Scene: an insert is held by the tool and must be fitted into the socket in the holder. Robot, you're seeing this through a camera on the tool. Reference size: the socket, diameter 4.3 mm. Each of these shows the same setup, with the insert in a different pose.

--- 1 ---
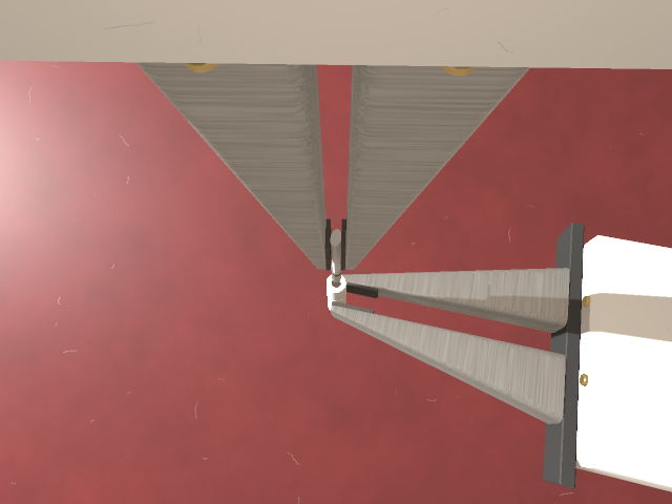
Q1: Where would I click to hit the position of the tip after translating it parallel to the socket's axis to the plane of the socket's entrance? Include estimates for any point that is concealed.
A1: [336, 282]

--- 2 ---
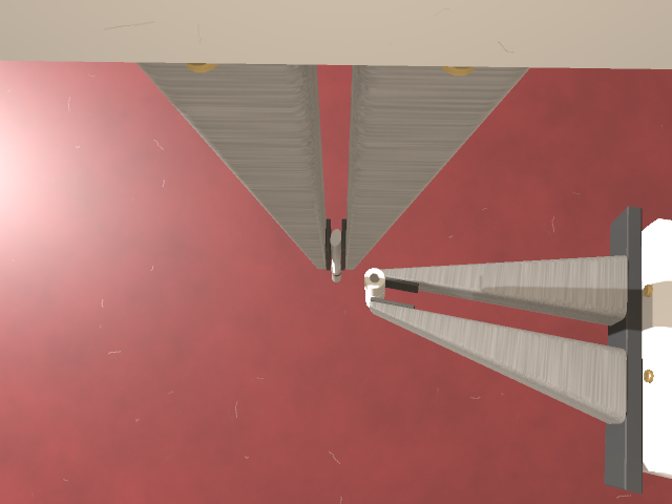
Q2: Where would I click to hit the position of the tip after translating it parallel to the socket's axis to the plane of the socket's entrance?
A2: [336, 278]

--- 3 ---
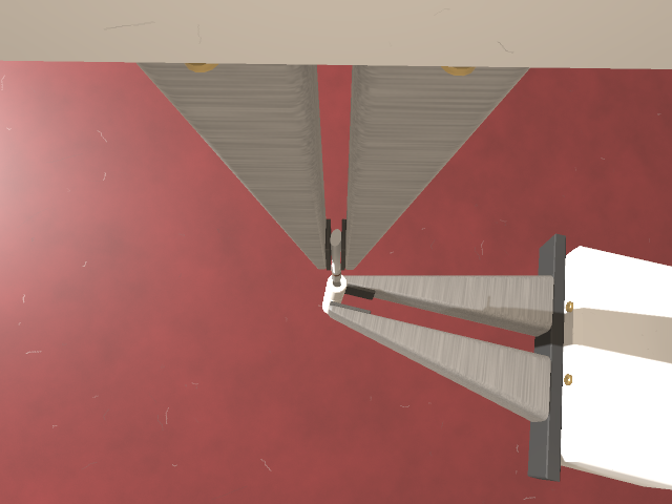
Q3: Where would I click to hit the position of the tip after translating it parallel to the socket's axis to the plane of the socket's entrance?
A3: [334, 286]
